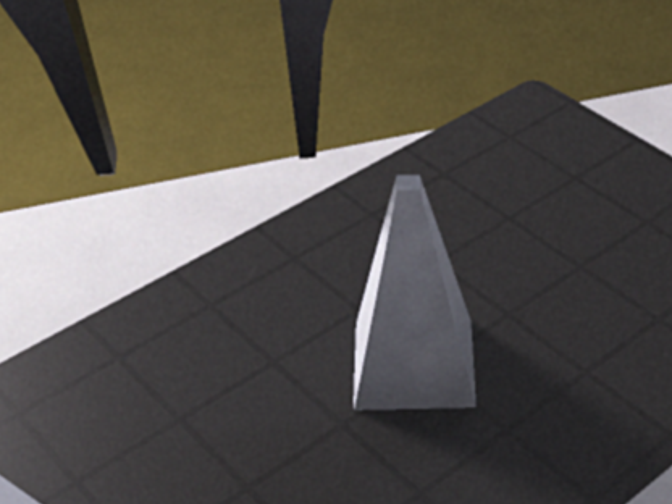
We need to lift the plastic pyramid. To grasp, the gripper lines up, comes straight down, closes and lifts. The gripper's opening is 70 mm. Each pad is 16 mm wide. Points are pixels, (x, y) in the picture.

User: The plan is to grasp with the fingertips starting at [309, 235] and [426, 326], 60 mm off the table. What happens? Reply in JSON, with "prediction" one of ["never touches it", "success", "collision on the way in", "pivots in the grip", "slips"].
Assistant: {"prediction": "slips"}
